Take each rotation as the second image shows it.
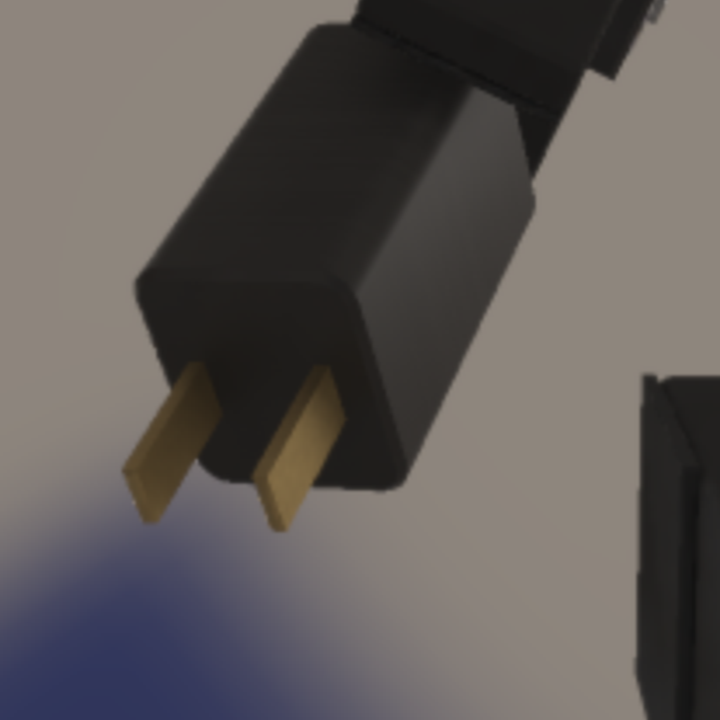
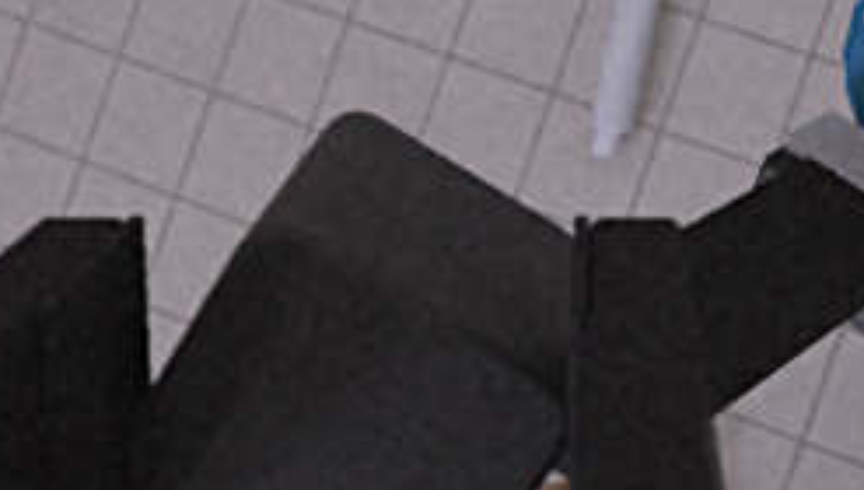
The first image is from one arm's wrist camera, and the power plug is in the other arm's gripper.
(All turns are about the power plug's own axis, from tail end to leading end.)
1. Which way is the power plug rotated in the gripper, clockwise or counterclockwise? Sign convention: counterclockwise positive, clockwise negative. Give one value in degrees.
-31.9
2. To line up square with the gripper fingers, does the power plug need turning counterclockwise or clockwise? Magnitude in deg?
Counterclockwise, 31.9°
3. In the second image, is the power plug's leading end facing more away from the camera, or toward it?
Away
